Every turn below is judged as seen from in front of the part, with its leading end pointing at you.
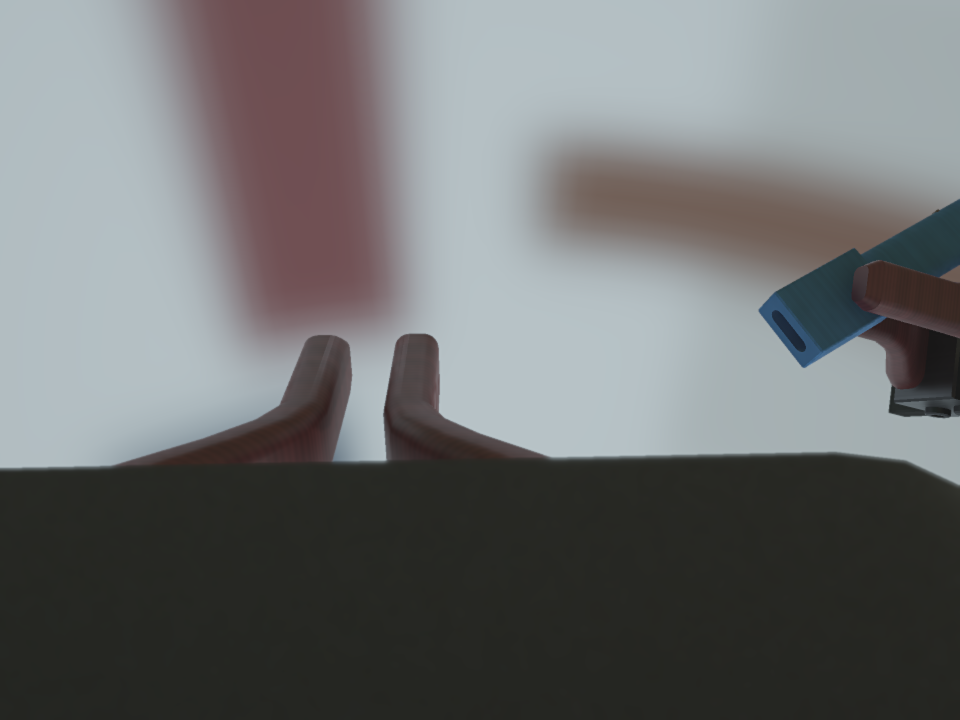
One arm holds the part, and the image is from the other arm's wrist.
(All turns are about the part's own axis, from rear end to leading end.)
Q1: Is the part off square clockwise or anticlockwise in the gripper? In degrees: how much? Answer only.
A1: anticlockwise, 20°
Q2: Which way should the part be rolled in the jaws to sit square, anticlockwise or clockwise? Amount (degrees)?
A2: clockwise, 20°
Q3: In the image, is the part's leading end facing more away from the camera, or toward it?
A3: toward
